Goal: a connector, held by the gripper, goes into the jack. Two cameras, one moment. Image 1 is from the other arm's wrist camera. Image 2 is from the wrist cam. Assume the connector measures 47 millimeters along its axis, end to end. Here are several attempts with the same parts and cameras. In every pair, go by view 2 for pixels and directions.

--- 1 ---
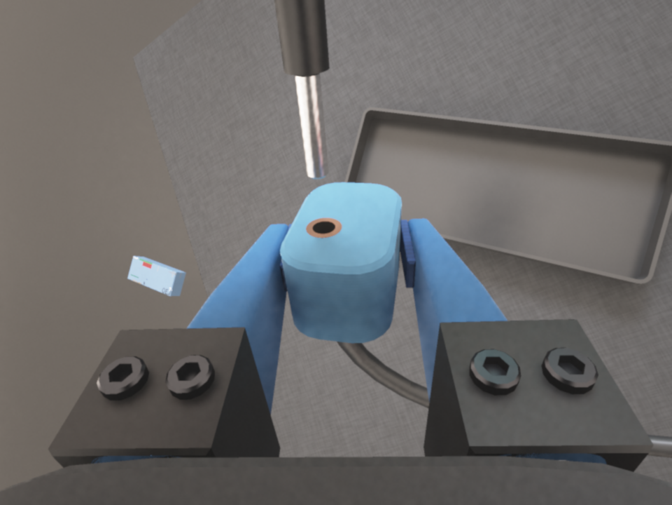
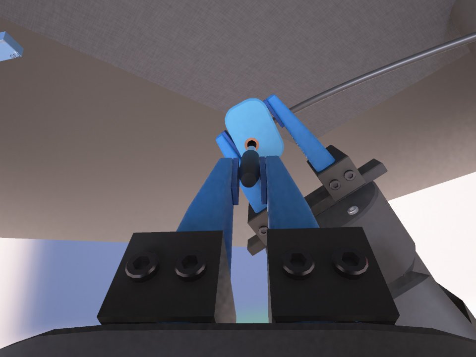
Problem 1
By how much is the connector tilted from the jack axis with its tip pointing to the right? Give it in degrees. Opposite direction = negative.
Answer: 0

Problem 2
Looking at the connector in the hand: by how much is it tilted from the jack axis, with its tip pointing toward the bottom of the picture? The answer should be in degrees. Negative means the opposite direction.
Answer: 0

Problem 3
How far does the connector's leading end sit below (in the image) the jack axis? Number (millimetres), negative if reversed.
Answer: 0.2

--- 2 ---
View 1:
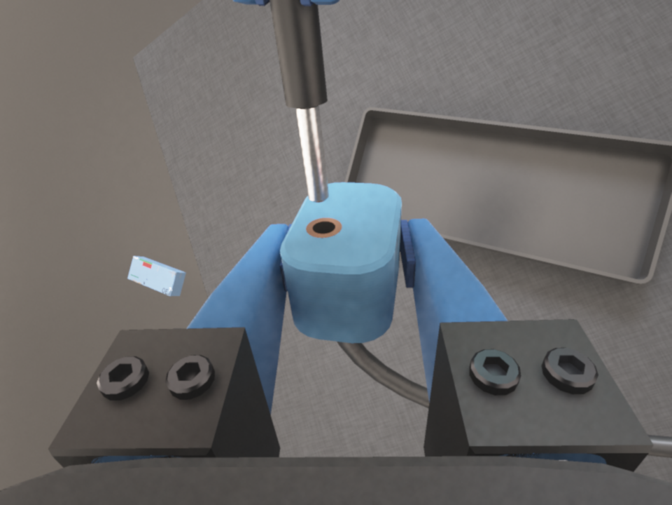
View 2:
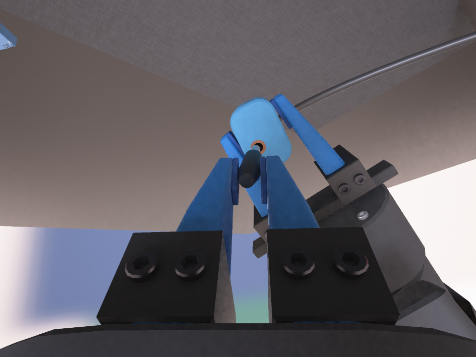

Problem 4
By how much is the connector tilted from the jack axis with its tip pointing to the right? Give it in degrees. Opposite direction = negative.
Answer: 4

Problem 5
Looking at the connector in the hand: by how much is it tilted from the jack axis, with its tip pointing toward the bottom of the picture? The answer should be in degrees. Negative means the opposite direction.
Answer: 2

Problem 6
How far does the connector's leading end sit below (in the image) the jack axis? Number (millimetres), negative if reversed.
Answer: -0.6

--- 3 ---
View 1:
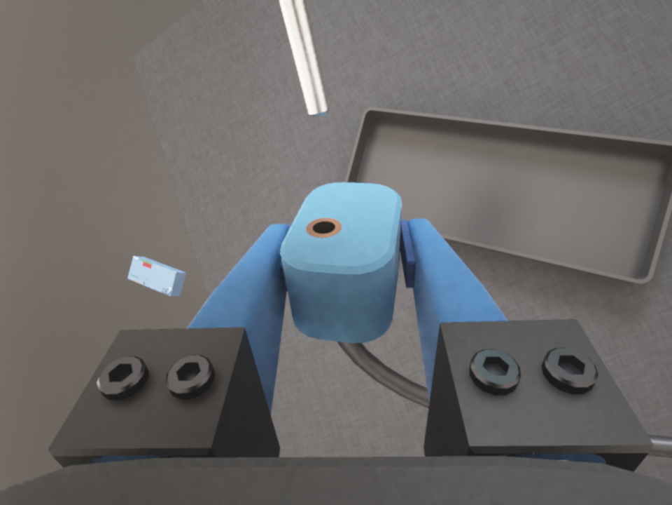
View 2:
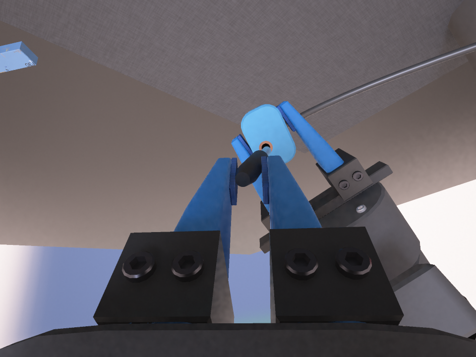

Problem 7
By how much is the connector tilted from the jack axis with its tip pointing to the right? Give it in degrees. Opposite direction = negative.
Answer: 11

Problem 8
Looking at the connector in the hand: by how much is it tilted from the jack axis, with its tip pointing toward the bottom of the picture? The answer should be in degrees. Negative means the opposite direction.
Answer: -1

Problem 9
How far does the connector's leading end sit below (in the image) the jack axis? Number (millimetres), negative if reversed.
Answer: -2.2

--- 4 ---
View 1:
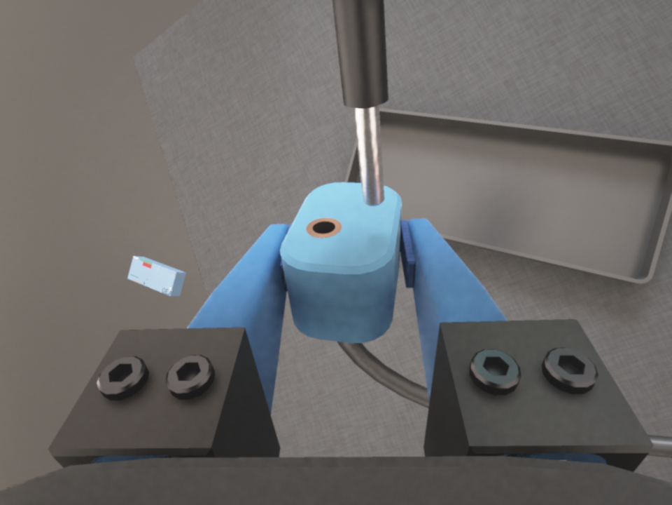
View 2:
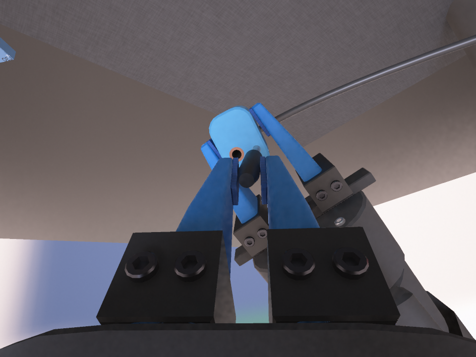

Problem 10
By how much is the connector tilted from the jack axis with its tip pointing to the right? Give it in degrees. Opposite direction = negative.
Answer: 4

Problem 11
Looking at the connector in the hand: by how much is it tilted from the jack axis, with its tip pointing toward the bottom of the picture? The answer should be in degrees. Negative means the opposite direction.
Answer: 0

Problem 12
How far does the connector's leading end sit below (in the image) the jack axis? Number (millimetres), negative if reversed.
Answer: -3.9
